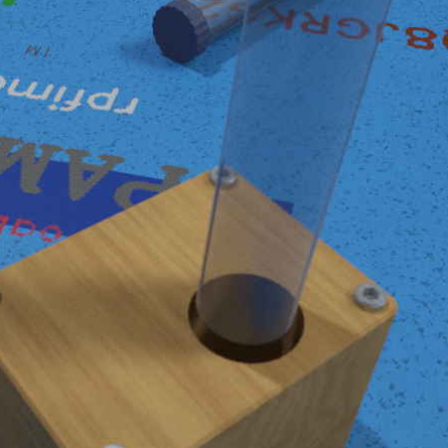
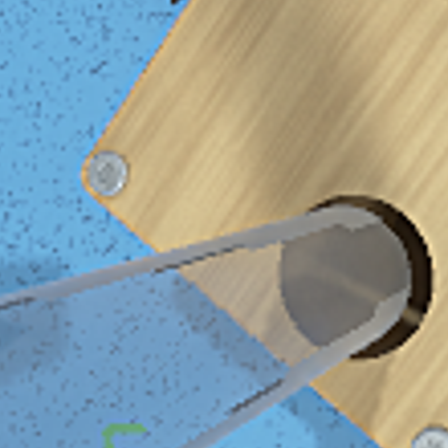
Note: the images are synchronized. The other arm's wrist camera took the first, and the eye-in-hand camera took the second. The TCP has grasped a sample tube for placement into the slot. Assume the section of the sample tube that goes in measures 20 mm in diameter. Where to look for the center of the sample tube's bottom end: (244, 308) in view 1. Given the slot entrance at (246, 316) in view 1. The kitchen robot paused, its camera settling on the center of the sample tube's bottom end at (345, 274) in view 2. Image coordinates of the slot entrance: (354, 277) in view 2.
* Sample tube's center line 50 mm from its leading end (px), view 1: (293, 102)
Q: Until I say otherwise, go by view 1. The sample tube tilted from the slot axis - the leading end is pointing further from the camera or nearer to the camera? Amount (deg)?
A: Nearer, 1°
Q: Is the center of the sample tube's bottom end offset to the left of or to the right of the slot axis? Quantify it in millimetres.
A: Left, 1 mm
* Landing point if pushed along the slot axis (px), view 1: (242, 317)
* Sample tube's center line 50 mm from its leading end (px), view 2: (198, 340)
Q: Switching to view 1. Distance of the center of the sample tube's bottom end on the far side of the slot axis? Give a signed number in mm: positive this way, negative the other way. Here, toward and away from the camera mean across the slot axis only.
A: 0
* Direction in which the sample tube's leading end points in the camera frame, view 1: [-0.07, 0.72, 0.69]
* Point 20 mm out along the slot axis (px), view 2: (303, 292)
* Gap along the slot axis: 3 mm
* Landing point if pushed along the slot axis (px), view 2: (351, 273)
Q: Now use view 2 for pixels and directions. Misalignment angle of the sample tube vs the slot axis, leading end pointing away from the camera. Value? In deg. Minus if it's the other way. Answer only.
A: +1
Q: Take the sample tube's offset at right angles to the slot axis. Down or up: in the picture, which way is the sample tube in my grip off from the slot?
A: up
